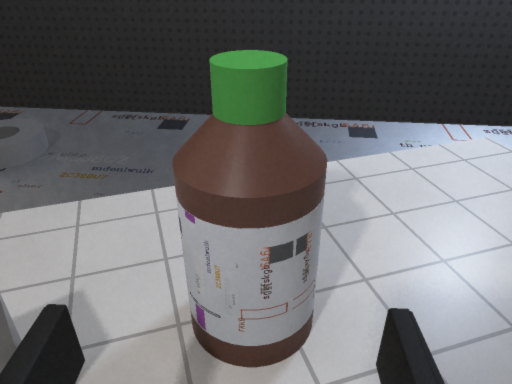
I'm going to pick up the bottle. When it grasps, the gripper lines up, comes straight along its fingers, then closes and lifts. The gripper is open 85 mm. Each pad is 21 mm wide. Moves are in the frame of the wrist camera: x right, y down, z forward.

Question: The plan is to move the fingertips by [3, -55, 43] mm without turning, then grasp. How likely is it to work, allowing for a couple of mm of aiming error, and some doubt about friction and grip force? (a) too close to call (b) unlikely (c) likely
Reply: c
